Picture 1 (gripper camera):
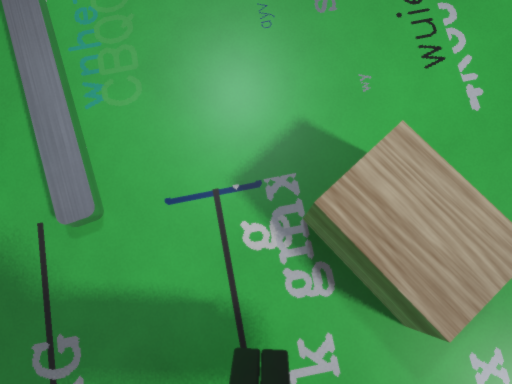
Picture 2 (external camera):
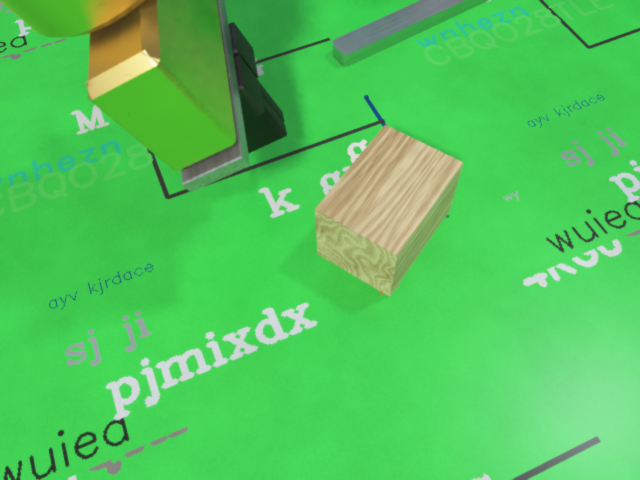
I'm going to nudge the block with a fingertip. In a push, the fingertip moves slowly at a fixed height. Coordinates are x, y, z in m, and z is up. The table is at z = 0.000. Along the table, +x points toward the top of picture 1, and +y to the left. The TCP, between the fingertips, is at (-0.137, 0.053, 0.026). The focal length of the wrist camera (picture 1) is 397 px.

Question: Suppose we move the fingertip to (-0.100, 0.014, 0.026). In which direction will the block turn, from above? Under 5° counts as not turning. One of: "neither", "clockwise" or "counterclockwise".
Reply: neither
